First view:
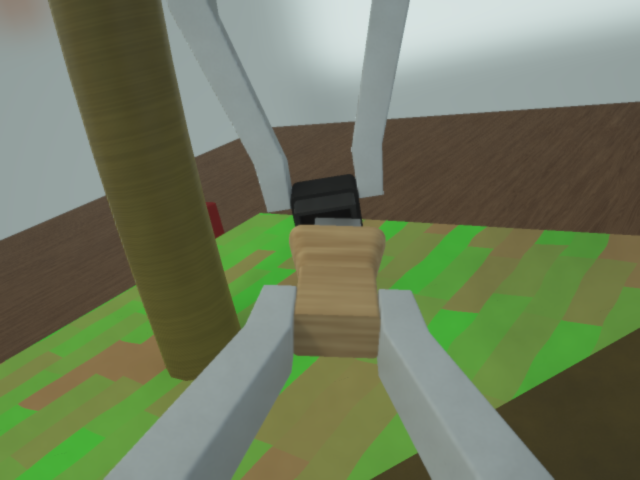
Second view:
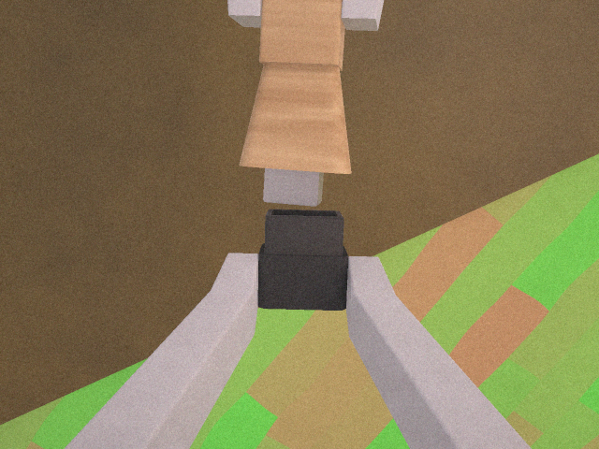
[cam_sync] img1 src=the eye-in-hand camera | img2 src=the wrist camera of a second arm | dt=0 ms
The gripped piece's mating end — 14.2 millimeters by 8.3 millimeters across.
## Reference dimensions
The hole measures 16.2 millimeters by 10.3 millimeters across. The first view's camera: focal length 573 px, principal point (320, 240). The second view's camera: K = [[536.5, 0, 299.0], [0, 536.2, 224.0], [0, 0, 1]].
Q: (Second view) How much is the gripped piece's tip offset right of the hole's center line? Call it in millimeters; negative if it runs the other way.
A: -3.1
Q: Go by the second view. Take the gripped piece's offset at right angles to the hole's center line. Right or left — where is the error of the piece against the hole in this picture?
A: Left
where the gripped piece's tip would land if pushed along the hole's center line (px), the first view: (337, 226)
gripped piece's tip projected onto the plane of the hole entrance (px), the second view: (292, 212)
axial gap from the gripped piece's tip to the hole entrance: 2.7 mm
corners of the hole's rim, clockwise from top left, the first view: (300, 217), (350, 209), (354, 238), (305, 245)
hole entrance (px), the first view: (327, 227)
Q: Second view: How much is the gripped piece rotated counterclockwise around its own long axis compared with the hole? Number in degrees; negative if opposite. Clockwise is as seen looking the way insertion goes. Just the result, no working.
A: -10
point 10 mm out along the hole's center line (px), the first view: (328, 241)
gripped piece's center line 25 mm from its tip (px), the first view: (337, 267)
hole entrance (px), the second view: (304, 213)
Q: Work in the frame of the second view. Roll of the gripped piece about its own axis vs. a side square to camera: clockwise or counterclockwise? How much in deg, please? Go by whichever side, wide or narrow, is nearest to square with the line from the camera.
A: 11 deg clockwise
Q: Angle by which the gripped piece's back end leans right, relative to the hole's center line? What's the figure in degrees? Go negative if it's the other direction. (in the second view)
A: 2
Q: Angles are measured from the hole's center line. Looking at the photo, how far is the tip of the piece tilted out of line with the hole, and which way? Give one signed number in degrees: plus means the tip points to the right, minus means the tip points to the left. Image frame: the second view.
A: -2°
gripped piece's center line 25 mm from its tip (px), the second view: (298, 106)
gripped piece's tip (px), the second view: (292, 202)
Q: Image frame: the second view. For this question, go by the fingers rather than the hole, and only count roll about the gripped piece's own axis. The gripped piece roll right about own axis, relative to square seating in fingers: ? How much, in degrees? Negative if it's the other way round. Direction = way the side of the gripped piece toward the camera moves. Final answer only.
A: 0
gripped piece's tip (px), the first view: (337, 229)
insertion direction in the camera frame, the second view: [-0.03, 0.99, 0.15]
